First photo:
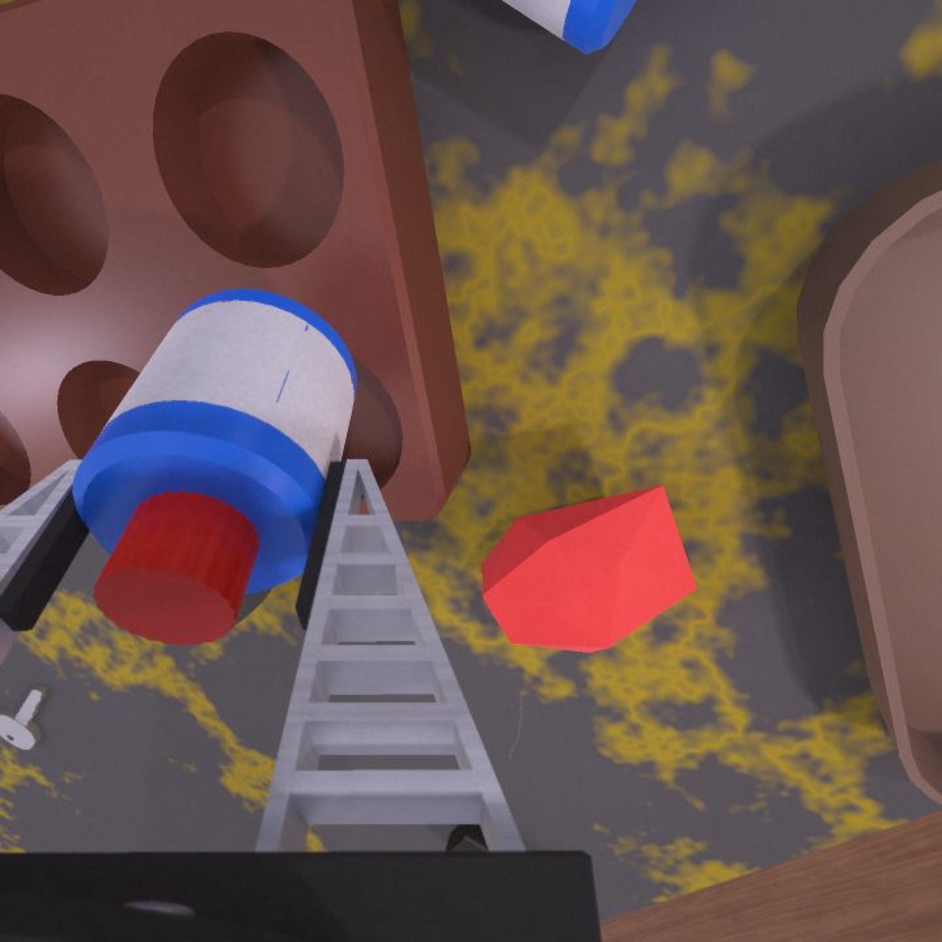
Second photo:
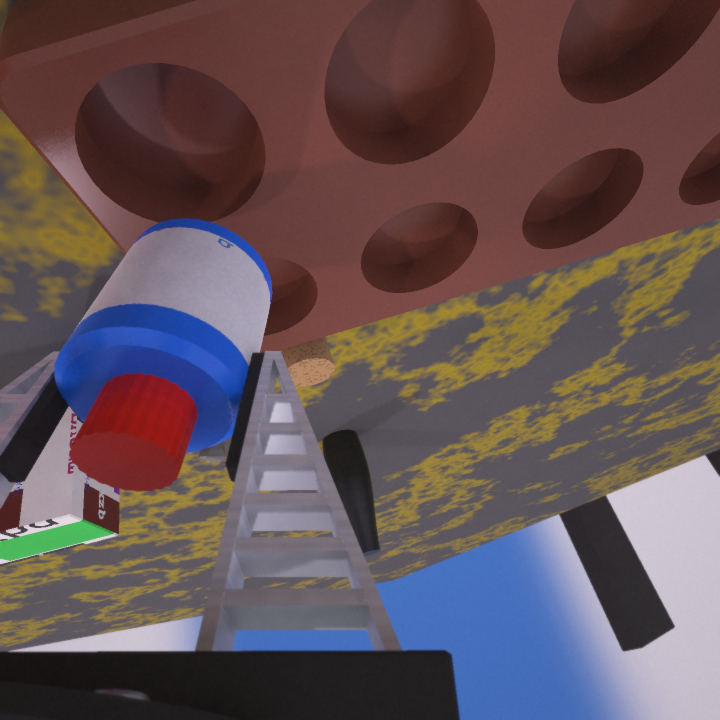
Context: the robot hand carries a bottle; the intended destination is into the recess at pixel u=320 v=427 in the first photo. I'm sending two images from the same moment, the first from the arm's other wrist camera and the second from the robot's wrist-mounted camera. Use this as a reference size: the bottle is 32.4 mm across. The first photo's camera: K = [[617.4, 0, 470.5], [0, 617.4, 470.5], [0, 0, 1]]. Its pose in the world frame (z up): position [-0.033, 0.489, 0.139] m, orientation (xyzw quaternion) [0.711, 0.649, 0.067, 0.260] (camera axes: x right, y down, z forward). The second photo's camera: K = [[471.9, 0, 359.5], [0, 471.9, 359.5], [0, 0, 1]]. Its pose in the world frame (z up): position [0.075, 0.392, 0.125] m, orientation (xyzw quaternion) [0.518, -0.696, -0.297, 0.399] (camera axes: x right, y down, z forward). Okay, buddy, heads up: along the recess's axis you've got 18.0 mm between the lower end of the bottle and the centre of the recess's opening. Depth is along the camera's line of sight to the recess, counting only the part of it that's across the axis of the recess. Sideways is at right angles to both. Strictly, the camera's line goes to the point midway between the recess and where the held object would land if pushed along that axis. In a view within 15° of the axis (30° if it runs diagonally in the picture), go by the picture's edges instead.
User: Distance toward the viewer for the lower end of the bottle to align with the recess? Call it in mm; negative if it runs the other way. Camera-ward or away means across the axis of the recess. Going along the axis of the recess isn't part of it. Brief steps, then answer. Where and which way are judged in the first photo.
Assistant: The first photo: leading end at x=267, y=366, recess at x=320, y=427
The second photo: leading end at x=204, y=278, recess at x=177, y=156
Let g be the gap along the axis, d the offset away from the first photo's camera, and s the offset downward in the first photo
s ≈ -15.3 mm
In the first photo it looks -0.5 mm out along the axis: 0.6 g + 0.8 d + 0.07 s = -0.5
In the second photo it looks 26.2 mm out along the axis: 0.56 g - 0.64 d - 0.53 s = 26.2
Solving: g = 17.8 mm, d = -12.7 mm
Answer: -12.7

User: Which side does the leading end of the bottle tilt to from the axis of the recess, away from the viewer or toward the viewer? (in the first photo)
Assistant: away

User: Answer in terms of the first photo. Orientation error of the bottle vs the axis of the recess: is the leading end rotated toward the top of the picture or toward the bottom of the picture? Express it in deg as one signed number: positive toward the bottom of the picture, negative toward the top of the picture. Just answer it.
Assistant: -21
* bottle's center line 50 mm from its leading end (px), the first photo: x=170, y=597
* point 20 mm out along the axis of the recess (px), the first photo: x=273, y=468
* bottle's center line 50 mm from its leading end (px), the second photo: x=129, y=455
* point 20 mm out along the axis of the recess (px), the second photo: x=182, y=217
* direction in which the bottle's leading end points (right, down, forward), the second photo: [0.00, -0.69, 0.73]
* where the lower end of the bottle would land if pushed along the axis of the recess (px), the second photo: x=198, y=226
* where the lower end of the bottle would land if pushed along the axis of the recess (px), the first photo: x=313, y=339

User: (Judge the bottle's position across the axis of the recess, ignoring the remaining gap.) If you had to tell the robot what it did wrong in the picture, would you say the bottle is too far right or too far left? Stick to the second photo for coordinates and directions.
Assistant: I'd say it's too far right.
